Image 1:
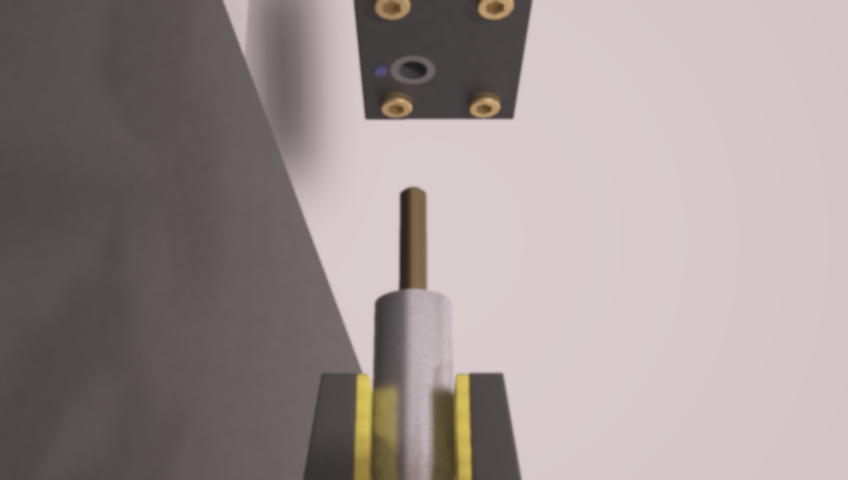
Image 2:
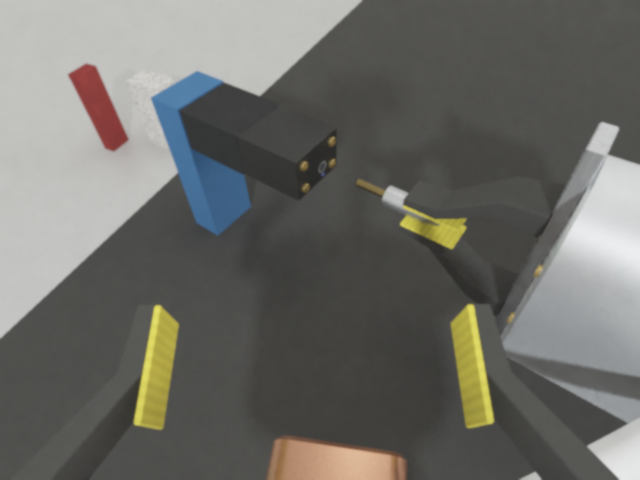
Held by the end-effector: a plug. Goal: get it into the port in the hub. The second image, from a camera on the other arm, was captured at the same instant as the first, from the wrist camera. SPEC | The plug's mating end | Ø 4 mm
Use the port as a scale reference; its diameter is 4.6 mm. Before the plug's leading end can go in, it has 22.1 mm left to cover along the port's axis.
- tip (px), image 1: [413, 191]
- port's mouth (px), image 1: [412, 70]
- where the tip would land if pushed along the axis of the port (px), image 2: [322, 166]
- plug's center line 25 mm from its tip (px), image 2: [399, 200]
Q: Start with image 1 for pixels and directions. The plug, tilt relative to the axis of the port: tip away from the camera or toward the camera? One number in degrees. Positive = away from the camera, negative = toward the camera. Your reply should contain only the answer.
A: 0
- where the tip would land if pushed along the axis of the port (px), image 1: [413, 70]
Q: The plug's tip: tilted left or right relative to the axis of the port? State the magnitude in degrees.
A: 0°
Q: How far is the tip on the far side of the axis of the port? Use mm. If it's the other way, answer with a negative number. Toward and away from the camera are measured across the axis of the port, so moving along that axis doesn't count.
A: 0.1
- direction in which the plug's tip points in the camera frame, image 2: [-0.81, -0.43, 0.41]
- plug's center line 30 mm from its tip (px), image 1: [413, 389]
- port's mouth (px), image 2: [322, 167]
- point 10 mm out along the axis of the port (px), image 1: [412, 122]
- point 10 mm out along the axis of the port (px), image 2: [337, 173]
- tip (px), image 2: [356, 182]
